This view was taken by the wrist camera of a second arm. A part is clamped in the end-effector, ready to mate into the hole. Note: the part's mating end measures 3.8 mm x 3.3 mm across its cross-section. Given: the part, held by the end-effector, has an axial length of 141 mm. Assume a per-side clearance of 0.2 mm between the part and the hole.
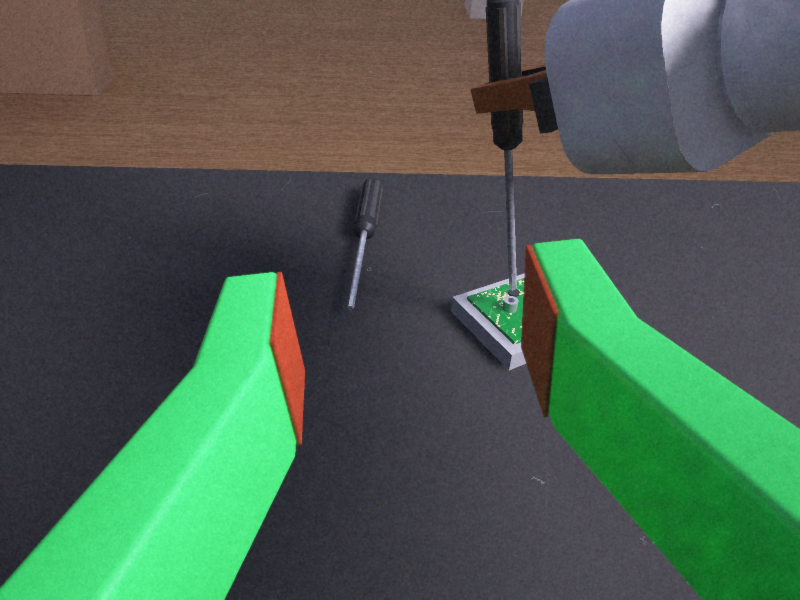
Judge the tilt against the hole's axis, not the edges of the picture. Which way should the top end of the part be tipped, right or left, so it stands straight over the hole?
It should be tipped right.
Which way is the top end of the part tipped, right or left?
It's tipped left.
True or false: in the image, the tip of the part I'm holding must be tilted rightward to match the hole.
False
